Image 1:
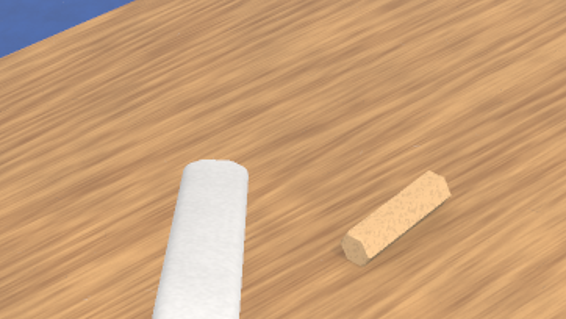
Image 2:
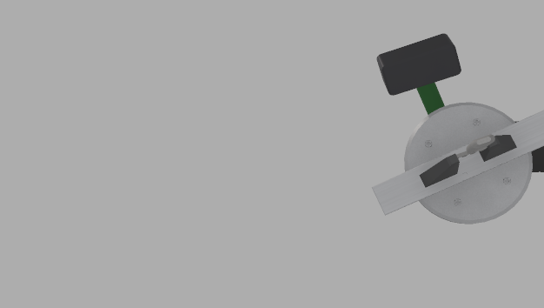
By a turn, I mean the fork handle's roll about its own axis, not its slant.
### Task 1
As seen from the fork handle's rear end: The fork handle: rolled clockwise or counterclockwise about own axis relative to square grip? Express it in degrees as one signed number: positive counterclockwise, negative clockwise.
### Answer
5
